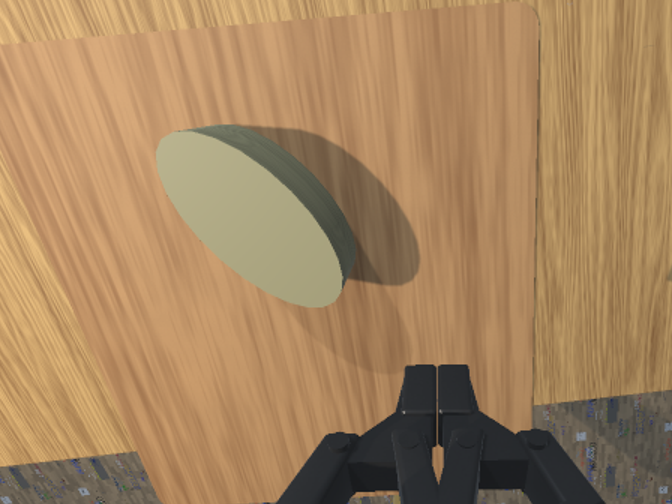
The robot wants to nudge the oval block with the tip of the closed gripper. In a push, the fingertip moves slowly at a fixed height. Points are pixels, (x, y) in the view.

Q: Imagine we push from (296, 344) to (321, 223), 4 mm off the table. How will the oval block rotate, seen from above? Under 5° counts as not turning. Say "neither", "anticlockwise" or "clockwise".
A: anticlockwise
